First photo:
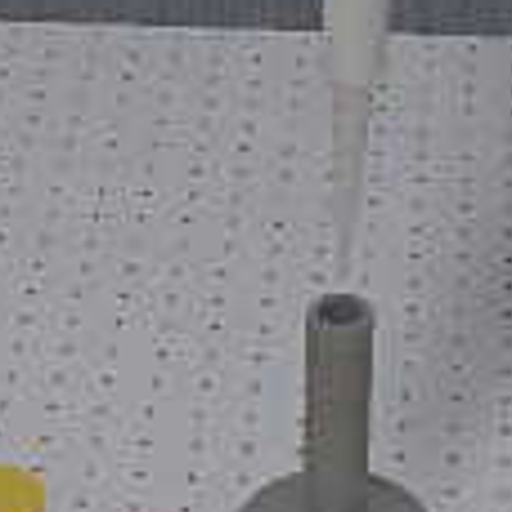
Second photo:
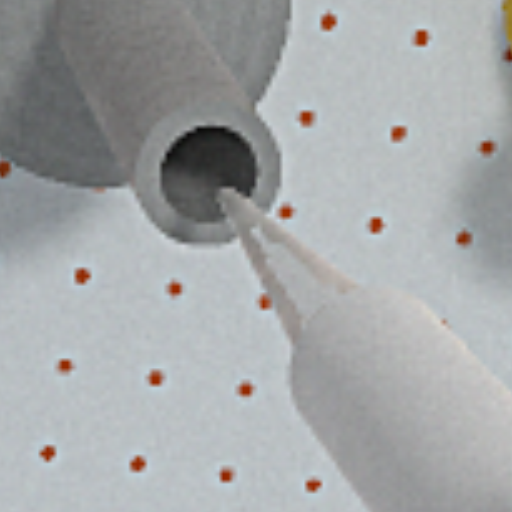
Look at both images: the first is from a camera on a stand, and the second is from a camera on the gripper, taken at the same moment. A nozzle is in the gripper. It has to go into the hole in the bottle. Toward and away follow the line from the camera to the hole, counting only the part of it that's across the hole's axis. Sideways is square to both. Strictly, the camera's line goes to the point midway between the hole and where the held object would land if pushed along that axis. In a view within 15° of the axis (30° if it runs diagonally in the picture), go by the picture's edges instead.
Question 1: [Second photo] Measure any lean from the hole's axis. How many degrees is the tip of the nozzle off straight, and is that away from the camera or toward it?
5°, away from the camera
